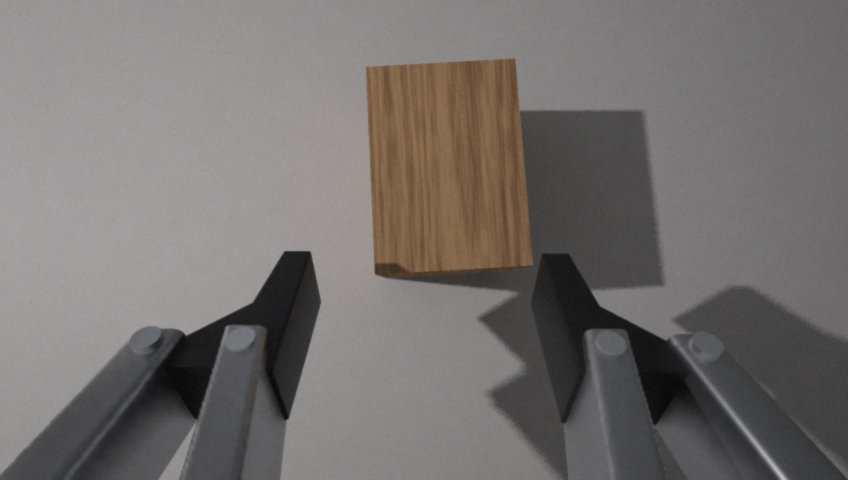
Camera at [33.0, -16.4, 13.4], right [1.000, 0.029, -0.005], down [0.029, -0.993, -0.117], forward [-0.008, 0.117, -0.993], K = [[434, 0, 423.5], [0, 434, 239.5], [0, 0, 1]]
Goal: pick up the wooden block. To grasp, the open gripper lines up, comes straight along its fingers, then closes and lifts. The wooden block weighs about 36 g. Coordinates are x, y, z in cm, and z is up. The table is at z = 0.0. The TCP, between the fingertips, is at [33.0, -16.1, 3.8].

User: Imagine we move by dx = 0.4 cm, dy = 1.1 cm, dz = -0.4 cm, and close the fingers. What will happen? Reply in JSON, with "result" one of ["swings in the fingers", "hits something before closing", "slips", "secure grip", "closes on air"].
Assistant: {"result": "secure grip"}

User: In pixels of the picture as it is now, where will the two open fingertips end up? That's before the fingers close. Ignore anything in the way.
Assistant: [340, 231] and [548, 233]

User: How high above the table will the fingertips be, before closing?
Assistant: 3.5 cm

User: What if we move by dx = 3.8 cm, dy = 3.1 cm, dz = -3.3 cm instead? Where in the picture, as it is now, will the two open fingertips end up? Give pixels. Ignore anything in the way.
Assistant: [475, 181] and [635, 182]

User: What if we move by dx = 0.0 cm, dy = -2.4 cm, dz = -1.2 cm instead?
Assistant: [322, 378] and [523, 380]
